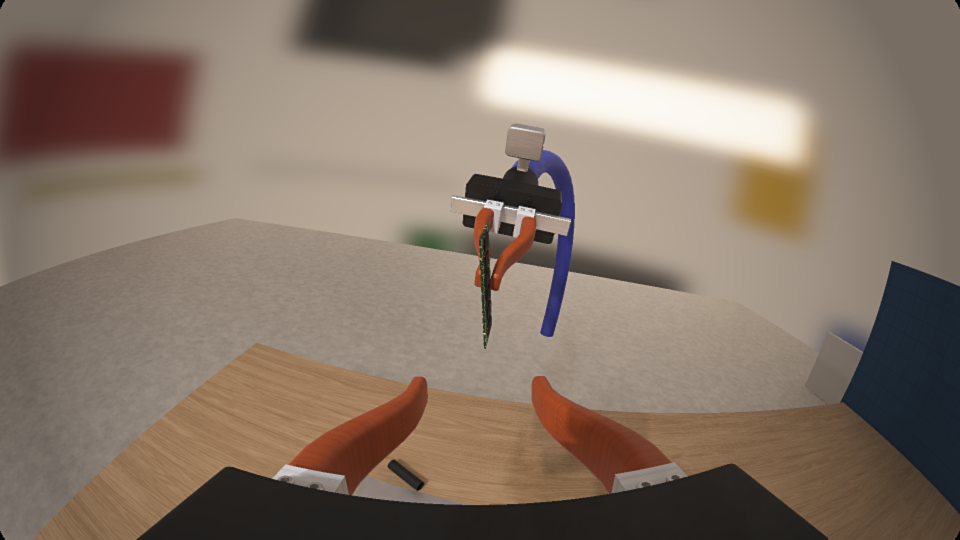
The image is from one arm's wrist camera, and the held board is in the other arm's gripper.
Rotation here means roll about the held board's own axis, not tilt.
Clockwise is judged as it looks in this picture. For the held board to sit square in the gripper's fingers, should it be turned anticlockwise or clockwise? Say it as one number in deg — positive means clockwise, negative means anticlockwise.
11
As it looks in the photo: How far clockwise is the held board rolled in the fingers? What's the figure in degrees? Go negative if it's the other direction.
-11
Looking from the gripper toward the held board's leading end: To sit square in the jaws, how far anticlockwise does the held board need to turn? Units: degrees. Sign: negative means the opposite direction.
11
